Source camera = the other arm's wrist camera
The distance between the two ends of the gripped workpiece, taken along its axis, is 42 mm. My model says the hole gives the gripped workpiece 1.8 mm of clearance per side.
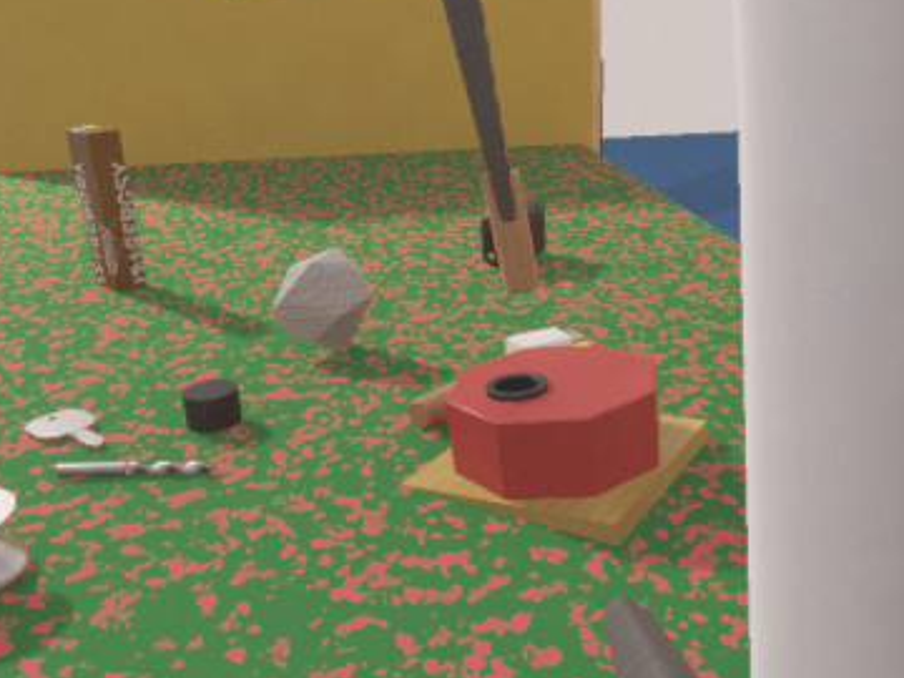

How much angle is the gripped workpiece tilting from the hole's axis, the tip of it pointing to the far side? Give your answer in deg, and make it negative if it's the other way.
-2
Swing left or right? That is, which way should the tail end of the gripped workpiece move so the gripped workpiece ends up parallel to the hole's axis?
Right
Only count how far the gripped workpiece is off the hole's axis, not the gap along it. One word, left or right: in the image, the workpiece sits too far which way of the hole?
right
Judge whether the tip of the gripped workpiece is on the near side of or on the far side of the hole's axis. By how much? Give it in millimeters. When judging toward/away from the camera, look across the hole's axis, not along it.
Unclear from this view: somewhere between 6.0 mm to the near side and 5.0 mm to the far side. A closer look or another angle would help.
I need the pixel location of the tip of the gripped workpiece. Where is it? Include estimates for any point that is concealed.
(523, 288)
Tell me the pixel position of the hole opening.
(516, 383)
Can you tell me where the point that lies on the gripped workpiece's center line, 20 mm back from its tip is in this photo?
(512, 235)
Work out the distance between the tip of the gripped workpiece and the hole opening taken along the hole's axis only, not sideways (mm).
36.0 mm
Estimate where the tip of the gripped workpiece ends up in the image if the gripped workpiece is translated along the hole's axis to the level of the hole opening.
(532, 381)
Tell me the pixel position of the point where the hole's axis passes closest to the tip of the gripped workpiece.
(506, 290)
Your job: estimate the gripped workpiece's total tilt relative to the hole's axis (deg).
6 degrees
